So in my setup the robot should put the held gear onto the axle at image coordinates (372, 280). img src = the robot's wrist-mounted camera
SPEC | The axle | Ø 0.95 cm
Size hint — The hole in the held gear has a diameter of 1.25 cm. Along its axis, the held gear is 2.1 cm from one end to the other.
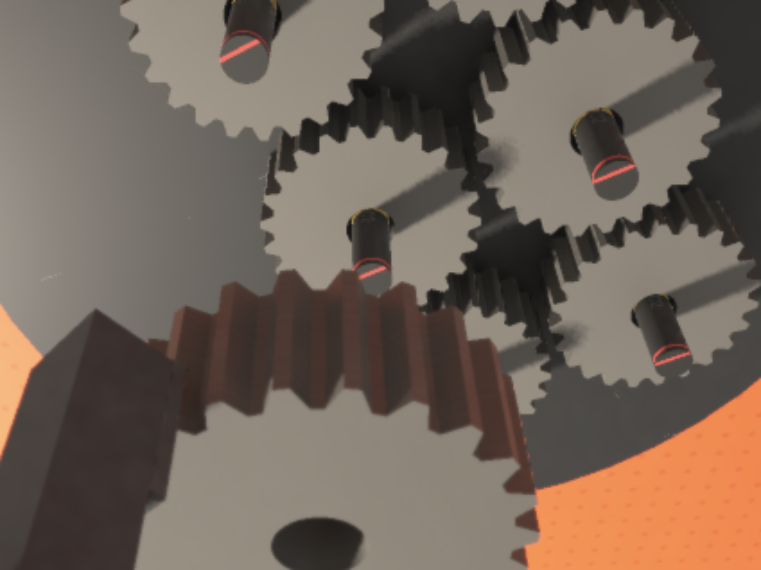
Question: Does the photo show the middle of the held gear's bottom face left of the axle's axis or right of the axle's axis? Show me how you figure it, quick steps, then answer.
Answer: Leading end at (321, 428), axle at (372, 280)
Gap along the axis ≈ 83.2 mm
Pushed straight on, it lands at (329, 148)
Its miss has a component of 42.0 px left
Scale that way ≈ 4.47 px/mm
Offset = 42.0 / 4.47 = 9.4 mm
Answer: Left
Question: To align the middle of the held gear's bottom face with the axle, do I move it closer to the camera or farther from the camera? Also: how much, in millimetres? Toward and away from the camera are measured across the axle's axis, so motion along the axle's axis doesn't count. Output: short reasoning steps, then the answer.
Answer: Leading end at (321, 428), axle at (372, 280)
Gap along the axis ≈ 83.2 mm
Pushed straight on, it lands at (329, 148)
Its miss has a component of 131.8 px closer to the camera
Scale that way ≈ 3.9 px/mm
Offset = 131.8 / 3.9 = 33.8 mm
Answer: 33.8 mm farther
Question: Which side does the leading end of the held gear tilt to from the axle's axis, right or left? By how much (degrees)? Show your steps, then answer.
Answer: Leading end at (321, 428)
20 mm back along its center line: (320, 539)
If it were straight, that would be at (317, 537)
The difference has a component of 2.2 px right
At about 7.76 px/mm, that's 2.2 / 7.76 = 0.3 mm
Its rear end leans asin(0.3 / 20) = 1° that way, so its leading end points left
Answer: 1° left
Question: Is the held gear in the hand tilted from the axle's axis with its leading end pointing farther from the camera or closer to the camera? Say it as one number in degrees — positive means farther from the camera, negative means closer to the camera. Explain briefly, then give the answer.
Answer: If it were straight, the held gear would be seen about 45° from end-on
It's seen about 46° from end-on
Its rear end leans 46 - 45 = 1° farther from the camera, so its leading end points closer to the camera
Answer: -1
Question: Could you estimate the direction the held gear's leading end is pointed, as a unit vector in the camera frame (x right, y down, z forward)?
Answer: [-0.01, -0.72, 0.70]
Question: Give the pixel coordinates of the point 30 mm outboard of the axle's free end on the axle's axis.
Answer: (375, 363)
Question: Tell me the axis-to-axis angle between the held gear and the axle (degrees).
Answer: 1
